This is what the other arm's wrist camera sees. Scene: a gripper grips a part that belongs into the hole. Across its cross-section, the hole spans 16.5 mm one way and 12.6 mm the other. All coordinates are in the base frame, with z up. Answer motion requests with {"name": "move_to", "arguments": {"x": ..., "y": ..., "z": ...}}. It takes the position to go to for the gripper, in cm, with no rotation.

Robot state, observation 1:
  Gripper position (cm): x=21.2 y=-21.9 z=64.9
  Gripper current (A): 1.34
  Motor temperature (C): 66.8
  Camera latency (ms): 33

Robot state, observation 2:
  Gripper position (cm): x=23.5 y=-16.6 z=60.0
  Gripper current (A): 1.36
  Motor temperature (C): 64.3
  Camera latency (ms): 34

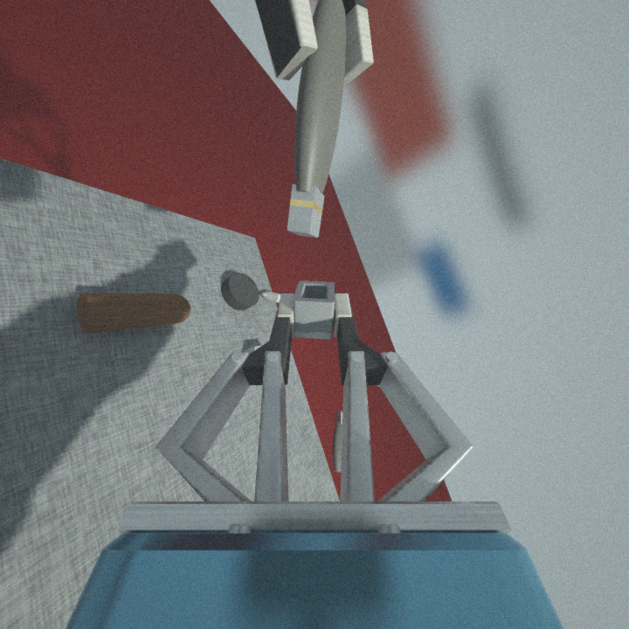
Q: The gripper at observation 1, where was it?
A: x=21.2 y=-21.9 z=64.9

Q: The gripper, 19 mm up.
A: {"name": "move_to", "arguments": {"x": 23.5, "y": -16.6, "z": 61.9}}
